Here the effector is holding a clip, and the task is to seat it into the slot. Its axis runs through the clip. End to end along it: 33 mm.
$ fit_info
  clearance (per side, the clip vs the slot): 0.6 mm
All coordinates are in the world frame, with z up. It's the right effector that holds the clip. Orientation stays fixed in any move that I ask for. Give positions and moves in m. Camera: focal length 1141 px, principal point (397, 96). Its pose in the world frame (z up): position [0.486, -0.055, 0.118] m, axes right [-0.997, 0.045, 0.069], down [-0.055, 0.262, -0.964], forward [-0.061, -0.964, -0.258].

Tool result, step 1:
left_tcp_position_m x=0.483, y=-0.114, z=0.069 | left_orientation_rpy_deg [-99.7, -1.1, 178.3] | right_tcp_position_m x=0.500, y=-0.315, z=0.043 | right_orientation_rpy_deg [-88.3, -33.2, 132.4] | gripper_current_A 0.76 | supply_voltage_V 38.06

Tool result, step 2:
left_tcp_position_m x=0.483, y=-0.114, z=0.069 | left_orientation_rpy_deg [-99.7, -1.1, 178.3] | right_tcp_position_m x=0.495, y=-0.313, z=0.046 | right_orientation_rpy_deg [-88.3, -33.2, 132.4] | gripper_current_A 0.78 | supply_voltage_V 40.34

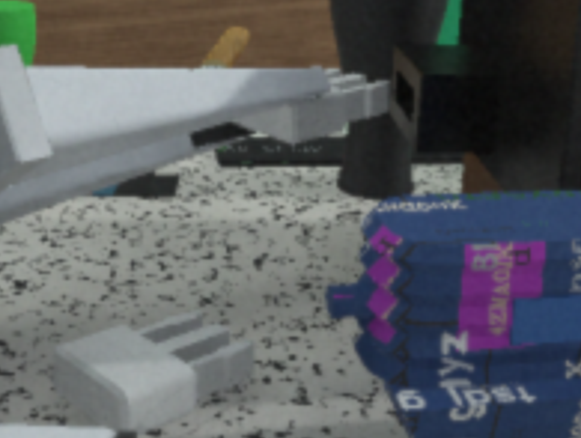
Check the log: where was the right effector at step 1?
x=0.500, y=-0.315, z=0.043
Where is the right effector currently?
x=0.495, y=-0.313, z=0.046
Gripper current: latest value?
0.78 A
